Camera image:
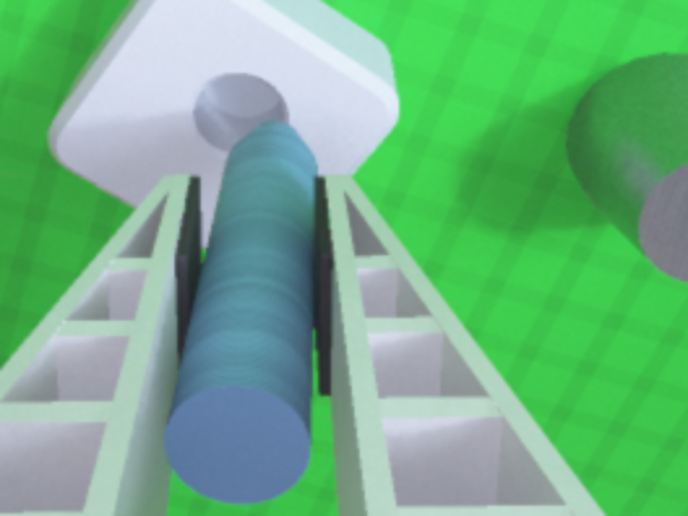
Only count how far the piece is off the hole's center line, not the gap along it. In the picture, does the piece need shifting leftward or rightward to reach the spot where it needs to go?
It needs shifting leftward.
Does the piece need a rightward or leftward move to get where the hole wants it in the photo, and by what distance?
Leftward, 5.5 mm
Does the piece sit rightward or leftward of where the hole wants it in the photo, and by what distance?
Rightward, 5.5 mm
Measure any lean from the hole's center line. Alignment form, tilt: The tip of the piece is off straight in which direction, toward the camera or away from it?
The tip is off straight by 3° away from the camera.
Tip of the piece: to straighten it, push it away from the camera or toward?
Toward
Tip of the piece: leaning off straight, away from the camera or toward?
Away
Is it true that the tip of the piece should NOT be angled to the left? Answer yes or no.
no
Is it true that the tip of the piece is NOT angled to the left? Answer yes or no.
yes
